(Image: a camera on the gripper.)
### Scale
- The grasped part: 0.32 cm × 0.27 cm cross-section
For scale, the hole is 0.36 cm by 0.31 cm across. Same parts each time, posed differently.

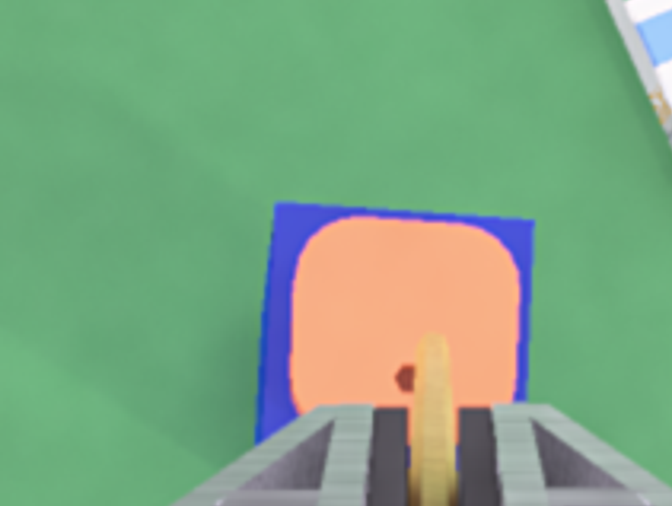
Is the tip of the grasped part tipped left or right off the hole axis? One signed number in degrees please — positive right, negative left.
6

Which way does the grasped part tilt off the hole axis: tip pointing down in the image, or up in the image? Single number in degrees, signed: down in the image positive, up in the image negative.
-17

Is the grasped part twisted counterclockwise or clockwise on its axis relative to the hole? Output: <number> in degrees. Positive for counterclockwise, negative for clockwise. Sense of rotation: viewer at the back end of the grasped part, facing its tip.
-1
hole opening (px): [409, 379]
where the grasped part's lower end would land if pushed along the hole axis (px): [411, 369]

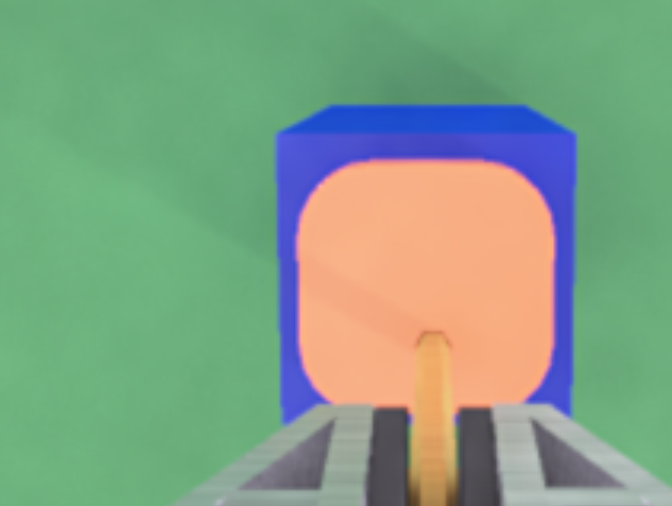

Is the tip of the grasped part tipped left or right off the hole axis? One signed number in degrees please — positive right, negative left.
0

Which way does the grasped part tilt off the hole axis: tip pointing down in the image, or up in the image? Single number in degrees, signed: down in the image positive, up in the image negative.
0

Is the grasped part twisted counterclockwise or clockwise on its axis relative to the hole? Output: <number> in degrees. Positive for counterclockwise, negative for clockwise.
0
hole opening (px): [432, 346]
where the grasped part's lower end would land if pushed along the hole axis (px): [432, 346]

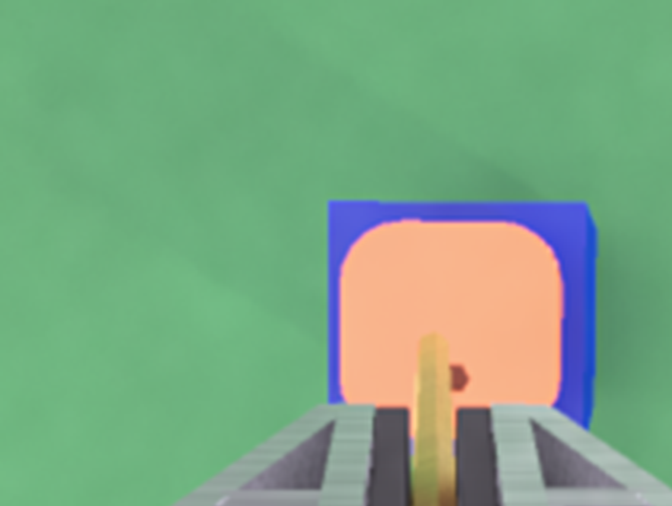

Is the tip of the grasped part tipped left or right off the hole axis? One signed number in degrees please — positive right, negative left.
-6

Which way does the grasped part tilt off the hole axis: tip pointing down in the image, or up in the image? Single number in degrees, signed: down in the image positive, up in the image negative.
-8

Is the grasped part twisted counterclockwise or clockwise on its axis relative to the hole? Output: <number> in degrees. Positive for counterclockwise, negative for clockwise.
20
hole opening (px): [454, 378]
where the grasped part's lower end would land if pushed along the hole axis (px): [457, 338]

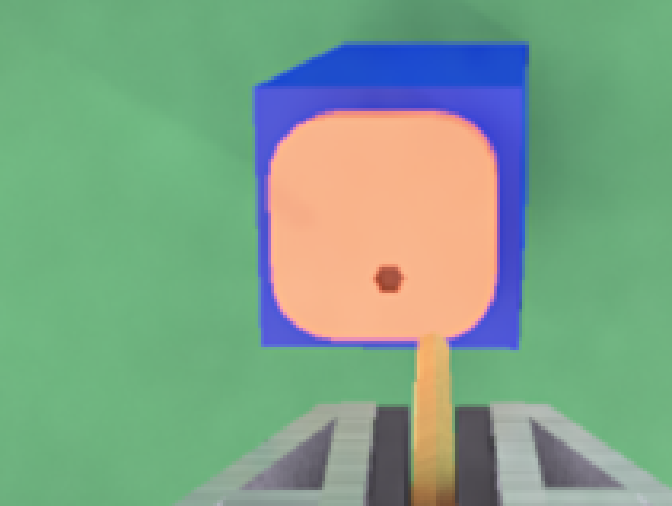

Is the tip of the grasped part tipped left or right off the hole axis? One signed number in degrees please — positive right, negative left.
-4

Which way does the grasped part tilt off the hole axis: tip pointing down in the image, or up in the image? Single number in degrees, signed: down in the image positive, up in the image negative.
3

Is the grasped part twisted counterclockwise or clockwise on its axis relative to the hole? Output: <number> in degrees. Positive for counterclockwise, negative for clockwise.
23
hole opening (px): [389, 279]
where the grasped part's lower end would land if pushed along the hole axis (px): [445, 301]

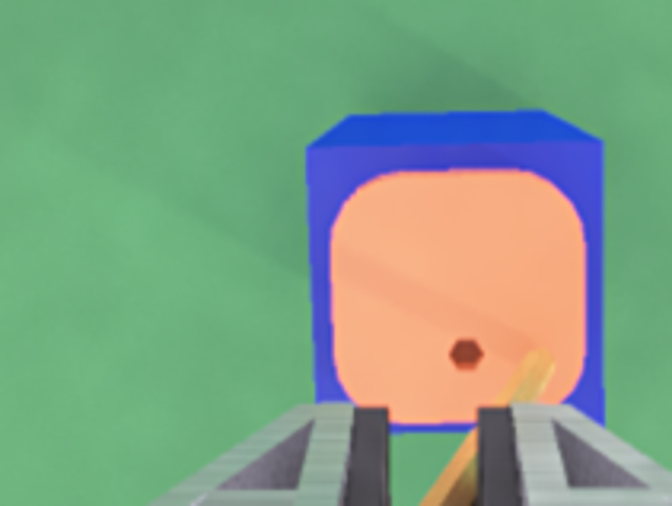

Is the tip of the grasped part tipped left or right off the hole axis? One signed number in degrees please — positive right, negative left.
9

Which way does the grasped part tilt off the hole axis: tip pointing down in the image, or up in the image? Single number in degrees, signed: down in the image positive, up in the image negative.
2

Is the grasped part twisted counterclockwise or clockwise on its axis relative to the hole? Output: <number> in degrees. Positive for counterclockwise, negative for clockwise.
17
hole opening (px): [466, 354]
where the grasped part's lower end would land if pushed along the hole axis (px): [539, 359]

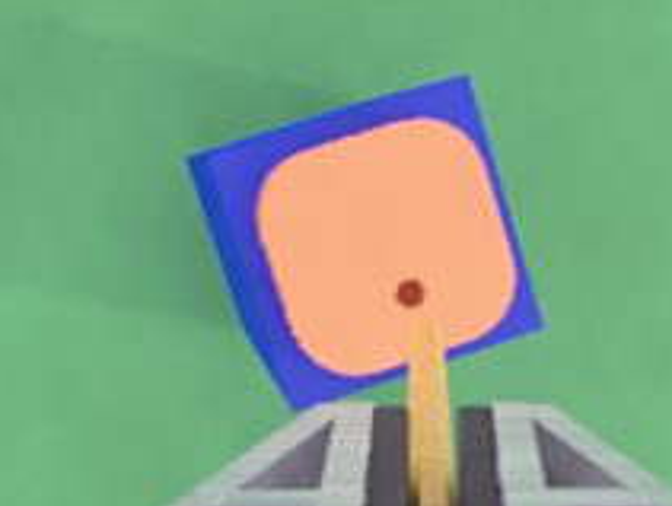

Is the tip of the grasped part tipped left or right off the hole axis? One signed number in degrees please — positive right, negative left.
9

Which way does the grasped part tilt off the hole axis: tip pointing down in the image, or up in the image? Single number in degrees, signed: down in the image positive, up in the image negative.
-5

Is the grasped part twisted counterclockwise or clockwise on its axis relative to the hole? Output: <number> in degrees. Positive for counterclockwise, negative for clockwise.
-20
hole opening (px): [410, 293]
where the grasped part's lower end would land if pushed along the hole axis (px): [400, 318]
